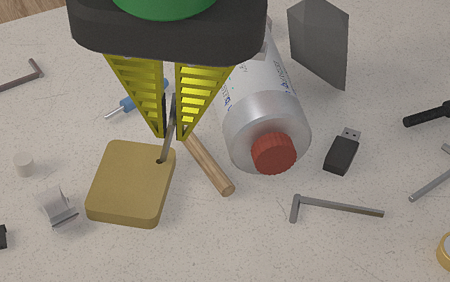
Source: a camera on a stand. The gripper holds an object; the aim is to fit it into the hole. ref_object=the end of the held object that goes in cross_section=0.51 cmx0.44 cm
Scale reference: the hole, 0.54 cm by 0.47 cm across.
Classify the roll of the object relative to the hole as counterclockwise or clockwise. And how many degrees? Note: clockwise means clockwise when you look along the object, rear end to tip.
Can't tell exactly from this view: somewhere between 10° clockwise and 34° counterclockwise. I'd look again from closer, or from another side.

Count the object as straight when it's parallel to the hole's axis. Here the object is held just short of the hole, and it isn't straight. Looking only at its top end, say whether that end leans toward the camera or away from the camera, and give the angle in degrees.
Toward the camera, 21°

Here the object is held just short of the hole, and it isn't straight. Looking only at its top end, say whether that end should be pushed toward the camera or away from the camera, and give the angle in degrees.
Away from the camera, 21°

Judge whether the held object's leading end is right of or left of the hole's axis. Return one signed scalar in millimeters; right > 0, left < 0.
2.4

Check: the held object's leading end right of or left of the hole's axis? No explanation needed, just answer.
Right

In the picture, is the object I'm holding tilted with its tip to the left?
Yes

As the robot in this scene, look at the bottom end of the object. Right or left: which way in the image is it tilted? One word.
left

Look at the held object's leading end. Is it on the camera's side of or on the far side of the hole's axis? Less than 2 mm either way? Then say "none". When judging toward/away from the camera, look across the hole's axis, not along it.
none

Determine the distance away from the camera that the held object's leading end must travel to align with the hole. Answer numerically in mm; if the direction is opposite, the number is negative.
-0.8
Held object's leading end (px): (162, 159)
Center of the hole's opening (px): (159, 161)
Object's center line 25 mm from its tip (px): (166, 144)
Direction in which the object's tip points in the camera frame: [-0.12, 0.33, 0.93]

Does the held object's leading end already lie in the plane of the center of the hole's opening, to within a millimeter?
Yes
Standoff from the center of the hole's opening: 0.9 mm
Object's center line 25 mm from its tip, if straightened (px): (161, 132)
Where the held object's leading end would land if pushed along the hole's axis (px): (162, 160)
